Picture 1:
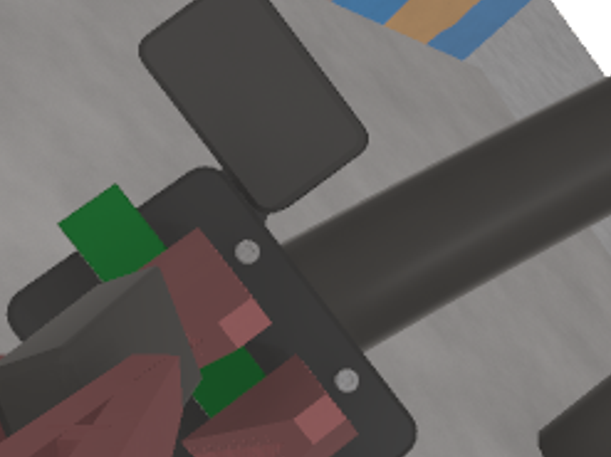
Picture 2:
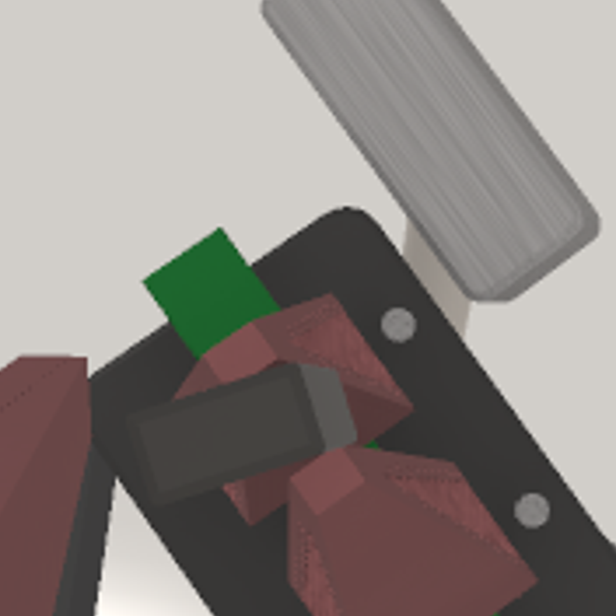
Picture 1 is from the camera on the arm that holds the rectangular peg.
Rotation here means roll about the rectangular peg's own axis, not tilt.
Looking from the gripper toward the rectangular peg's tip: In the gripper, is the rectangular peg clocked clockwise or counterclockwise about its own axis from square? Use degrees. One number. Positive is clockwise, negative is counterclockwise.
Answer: -17.9

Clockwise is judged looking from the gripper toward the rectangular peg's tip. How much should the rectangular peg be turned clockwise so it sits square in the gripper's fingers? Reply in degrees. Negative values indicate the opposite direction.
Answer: 17.9
